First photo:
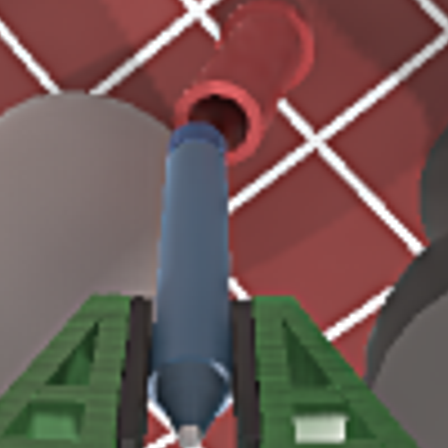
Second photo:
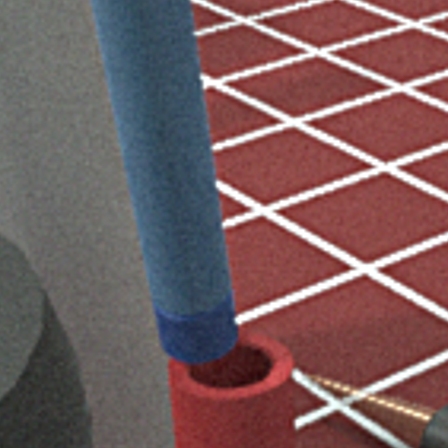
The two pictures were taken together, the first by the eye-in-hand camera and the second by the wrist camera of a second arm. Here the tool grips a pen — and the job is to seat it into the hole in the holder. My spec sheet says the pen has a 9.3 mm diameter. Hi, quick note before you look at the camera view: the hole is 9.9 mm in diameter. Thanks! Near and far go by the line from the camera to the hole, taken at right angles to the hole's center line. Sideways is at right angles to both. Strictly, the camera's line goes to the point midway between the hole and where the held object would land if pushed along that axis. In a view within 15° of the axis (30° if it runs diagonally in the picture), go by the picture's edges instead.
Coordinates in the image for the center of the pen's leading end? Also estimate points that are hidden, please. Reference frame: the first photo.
(197, 146)

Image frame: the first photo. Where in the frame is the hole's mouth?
(217, 123)

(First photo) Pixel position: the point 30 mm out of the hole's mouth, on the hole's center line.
(173, 192)

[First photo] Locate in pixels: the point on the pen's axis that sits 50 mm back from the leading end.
(193, 292)

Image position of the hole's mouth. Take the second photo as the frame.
(230, 364)

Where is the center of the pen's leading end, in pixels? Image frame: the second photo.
(200, 342)

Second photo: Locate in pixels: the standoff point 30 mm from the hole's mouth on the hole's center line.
(214, 115)

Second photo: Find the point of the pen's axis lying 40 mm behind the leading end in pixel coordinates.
(147, 35)

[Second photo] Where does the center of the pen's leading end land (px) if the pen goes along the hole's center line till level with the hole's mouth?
(201, 348)

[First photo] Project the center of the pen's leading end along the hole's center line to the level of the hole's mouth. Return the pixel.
(198, 144)

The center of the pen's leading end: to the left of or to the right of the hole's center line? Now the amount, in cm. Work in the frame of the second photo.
Left, 0.33 cm

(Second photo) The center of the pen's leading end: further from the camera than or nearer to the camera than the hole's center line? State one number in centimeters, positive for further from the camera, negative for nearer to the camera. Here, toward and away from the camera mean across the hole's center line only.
0.38

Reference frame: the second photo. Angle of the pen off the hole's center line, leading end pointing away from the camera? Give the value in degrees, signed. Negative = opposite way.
12

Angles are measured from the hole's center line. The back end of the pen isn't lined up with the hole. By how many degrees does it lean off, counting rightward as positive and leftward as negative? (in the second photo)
-4°

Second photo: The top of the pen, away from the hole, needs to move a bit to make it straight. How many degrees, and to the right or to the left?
4° to the right
